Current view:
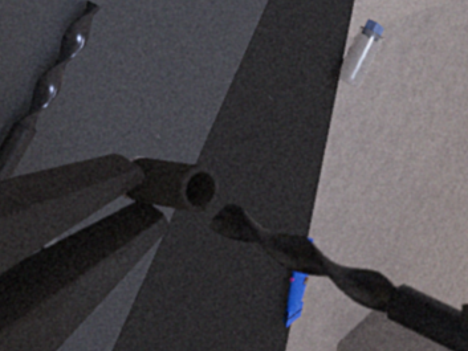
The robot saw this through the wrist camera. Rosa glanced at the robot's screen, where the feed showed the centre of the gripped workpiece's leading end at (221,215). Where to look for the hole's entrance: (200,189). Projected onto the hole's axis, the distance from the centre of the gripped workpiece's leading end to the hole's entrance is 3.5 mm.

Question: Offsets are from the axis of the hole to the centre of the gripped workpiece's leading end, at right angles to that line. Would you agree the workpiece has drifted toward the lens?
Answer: No

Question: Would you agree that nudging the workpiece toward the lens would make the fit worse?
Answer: No

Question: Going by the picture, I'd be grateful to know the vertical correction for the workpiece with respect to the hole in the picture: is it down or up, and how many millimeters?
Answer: Up, 4.8 mm

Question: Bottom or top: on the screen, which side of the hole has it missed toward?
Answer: bottom

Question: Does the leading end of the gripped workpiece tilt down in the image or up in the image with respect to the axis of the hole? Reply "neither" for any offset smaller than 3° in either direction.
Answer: Up

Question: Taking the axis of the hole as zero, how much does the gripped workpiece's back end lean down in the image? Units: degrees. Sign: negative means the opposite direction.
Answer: +12.3

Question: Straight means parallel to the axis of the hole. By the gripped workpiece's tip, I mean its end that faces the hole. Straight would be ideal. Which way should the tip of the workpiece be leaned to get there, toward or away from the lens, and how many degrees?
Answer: Away from the lens, 11.5°
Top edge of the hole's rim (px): (204,171)
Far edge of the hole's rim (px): (214,192)
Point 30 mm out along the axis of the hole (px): (300,206)
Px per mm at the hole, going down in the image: 4.6
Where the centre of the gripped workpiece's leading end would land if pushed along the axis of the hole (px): (210,213)
